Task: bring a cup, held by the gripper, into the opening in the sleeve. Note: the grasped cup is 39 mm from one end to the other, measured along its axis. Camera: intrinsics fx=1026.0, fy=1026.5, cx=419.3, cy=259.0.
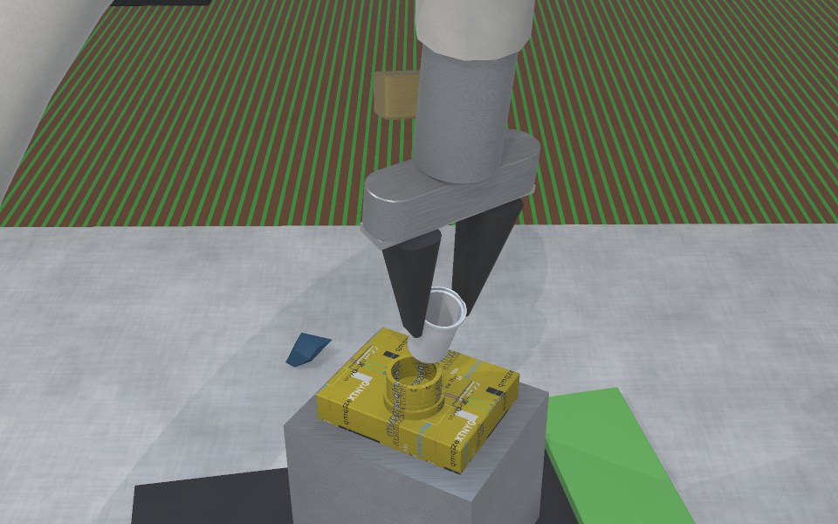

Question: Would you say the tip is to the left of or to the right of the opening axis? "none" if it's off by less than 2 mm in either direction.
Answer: right
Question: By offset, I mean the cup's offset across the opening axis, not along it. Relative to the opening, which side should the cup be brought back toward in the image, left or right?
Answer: Left
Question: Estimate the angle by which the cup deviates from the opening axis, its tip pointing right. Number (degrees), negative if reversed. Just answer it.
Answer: -11
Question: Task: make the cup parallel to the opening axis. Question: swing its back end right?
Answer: no
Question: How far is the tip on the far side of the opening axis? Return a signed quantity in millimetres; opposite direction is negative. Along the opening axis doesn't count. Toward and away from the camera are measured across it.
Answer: 6
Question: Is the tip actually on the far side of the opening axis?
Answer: yes
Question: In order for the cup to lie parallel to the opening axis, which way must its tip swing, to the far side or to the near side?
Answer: near side
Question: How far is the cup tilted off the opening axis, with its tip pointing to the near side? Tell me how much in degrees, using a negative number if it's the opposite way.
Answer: -17
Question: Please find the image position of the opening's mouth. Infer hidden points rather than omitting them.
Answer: (413, 370)
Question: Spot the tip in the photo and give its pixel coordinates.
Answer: (427, 346)
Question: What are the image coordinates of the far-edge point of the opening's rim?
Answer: (413, 356)
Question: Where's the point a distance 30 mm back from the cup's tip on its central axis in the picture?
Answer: (437, 316)
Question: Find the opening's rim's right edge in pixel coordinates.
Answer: (436, 370)
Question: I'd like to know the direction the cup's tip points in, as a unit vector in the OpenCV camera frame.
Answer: [-0.19, 0.64, 0.75]
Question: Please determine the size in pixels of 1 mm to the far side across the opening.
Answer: 1.0
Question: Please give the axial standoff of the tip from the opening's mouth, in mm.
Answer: 14 mm
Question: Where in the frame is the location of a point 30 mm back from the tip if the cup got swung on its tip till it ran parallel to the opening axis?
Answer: (427, 305)
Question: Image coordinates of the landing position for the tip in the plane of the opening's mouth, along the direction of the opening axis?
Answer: (427, 365)
